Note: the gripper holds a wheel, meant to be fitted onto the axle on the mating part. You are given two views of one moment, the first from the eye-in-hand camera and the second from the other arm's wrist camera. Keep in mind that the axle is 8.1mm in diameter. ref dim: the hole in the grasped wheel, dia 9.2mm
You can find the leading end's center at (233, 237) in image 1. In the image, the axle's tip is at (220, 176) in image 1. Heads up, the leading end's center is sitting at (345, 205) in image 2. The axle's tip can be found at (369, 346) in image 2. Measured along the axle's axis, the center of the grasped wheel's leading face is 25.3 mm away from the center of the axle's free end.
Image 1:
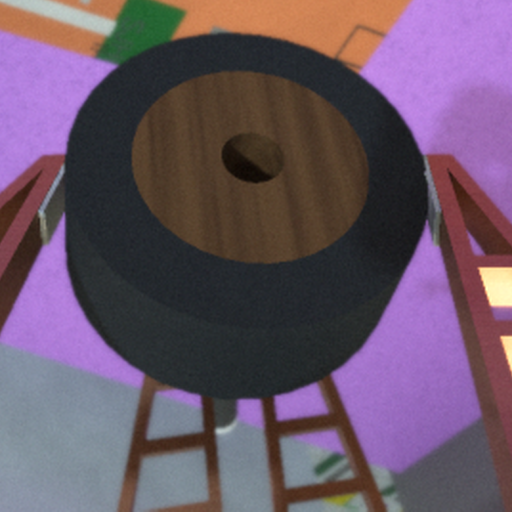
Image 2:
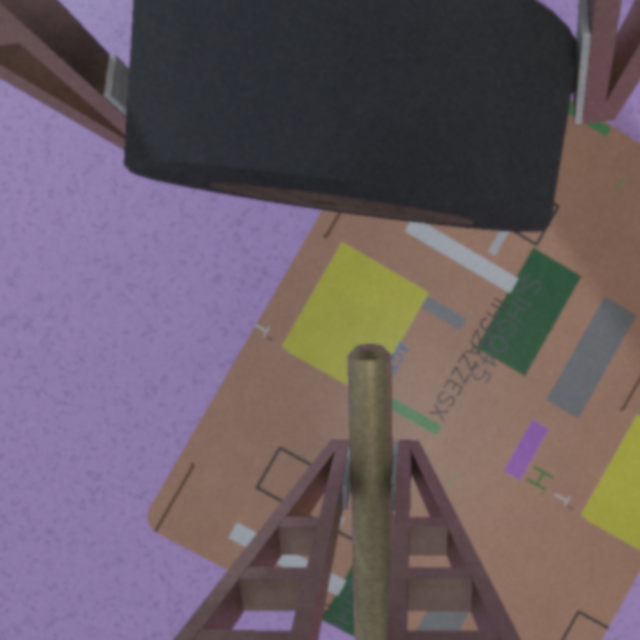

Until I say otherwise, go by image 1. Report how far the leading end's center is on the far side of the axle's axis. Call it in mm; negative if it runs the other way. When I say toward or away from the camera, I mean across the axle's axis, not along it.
-27
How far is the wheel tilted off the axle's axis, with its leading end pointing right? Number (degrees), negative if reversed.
-7
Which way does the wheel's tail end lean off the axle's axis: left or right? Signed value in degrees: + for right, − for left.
7
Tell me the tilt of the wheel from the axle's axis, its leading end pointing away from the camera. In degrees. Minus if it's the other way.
-5
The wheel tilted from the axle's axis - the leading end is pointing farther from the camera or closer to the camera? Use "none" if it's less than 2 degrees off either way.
closer
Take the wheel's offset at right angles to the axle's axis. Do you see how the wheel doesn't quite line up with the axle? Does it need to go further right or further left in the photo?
It needs to go further left.
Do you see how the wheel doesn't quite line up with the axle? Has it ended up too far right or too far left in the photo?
It's ended up too far right.
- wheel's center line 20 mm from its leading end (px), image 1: (252, 160)
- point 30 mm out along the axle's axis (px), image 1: (220, 87)
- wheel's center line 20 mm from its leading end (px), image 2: (363, 44)
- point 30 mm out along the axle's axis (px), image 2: (366, 175)
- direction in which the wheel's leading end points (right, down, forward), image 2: [-0.13, 0.98, 0.15]
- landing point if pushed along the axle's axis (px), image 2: (350, 391)
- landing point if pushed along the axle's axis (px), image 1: (232, 303)
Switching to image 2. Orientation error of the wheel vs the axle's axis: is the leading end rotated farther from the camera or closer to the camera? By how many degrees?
closer, 4 degrees
